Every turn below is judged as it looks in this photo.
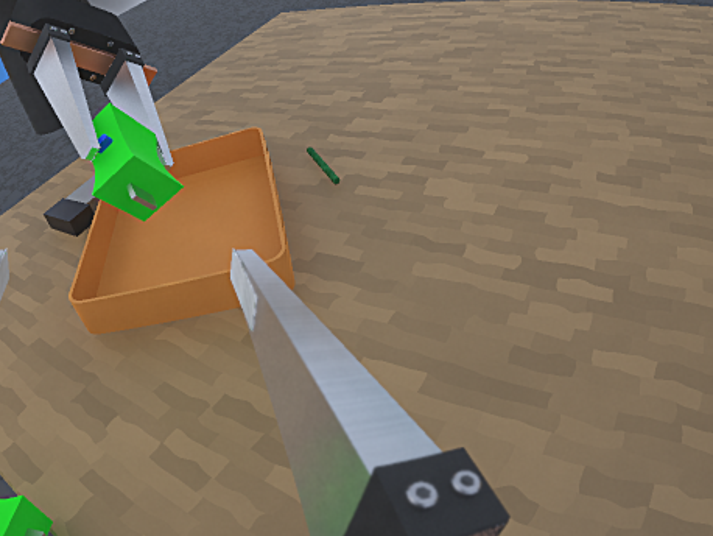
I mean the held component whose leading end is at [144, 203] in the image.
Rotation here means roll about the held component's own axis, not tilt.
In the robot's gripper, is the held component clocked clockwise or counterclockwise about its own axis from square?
Clockwise
